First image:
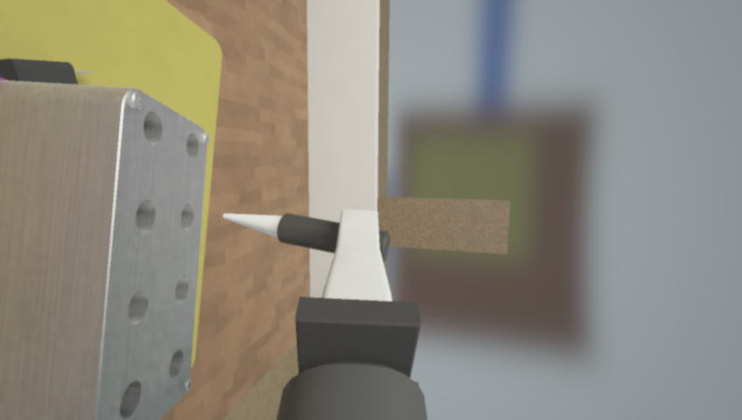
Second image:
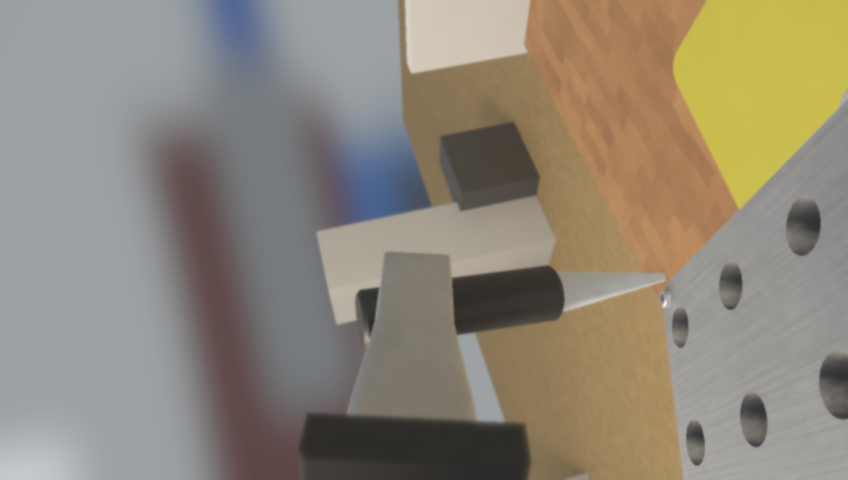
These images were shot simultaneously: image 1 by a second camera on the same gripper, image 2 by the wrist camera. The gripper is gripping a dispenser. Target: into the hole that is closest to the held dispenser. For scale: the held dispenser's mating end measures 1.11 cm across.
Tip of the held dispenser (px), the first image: (224, 215)
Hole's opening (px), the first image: (187, 217)
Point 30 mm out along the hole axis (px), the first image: (247, 220)
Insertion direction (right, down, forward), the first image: [-1.00, -0.05, -0.02]
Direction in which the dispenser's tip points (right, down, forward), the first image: [-0.96, -0.16, 0.23]
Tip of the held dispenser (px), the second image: (663, 277)
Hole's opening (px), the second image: (730, 285)
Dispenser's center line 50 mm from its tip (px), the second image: (492, 300)
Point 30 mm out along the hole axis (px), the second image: (621, 279)
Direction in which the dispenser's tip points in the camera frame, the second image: [0.97, -0.11, 0.23]
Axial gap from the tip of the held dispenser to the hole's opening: 17.5 mm
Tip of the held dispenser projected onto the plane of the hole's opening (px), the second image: (726, 280)
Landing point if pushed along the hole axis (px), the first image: (189, 214)
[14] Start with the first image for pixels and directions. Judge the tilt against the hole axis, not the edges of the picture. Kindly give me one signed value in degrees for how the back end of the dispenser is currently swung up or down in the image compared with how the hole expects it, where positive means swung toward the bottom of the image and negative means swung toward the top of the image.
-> +7°
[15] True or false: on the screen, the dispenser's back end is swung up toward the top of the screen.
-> False
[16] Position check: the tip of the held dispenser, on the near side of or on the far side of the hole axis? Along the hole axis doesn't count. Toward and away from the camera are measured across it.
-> Far side
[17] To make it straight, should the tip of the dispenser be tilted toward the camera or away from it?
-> The tip should be tilted 14° toward the camera.
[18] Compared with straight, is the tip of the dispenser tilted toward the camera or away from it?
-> The tip is tilted 14° away from the camera.
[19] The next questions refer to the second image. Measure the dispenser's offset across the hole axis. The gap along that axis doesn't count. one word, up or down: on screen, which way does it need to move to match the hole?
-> down
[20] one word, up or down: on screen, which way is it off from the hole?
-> up
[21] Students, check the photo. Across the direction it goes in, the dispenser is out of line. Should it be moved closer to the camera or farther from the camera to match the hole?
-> Closer
